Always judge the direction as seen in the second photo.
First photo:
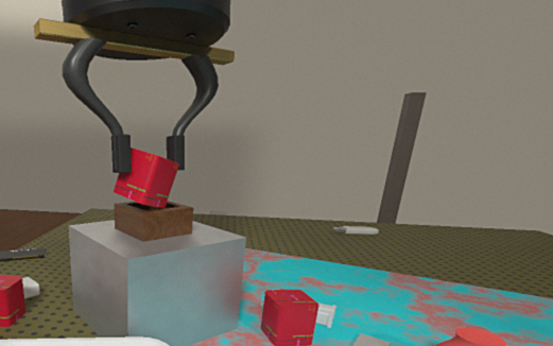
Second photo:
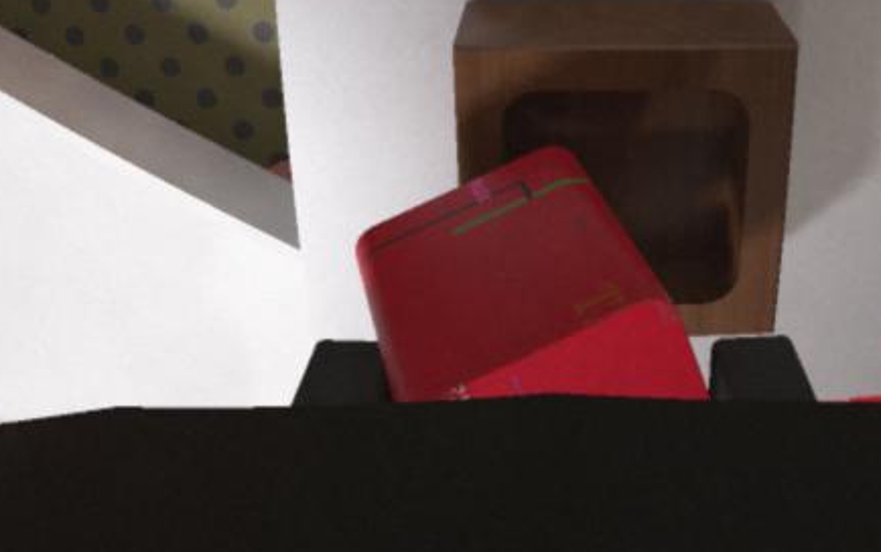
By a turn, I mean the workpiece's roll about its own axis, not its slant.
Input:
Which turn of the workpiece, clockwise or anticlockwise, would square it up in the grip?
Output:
Clockwise

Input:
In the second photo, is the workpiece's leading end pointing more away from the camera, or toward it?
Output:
Away

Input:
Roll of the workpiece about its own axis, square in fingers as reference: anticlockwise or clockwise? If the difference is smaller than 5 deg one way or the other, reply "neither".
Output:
Anticlockwise
